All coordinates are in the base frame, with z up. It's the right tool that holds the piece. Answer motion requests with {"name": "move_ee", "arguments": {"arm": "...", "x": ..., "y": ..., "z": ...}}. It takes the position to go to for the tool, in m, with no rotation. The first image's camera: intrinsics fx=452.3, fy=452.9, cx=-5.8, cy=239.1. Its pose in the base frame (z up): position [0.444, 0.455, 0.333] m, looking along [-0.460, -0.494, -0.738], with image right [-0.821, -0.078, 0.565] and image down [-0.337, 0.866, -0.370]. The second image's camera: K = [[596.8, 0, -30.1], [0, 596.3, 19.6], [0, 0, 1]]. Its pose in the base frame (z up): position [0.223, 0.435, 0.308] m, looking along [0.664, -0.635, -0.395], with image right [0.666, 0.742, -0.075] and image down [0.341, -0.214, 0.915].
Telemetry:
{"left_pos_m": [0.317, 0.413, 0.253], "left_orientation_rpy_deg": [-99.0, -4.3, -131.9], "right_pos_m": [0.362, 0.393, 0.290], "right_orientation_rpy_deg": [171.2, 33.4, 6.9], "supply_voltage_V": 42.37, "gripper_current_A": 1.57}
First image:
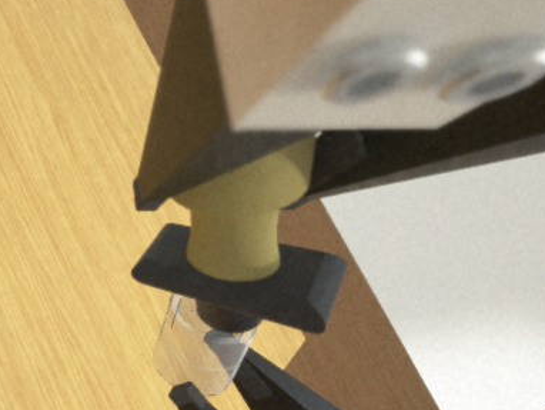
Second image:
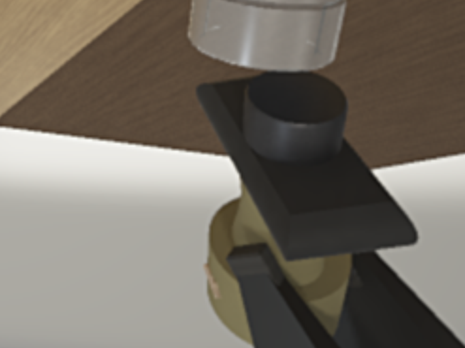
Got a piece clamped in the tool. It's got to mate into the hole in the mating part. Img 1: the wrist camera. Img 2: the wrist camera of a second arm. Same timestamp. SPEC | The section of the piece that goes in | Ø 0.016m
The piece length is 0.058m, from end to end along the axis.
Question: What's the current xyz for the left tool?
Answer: [0.317, 0.413, 0.253]

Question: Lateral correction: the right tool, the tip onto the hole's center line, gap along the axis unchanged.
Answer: {"name": "move_ee", "arguments": {"arm": "right", "x": 0.360, "y": 0.386, "z": 0.288}}

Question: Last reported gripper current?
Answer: 1.57 A
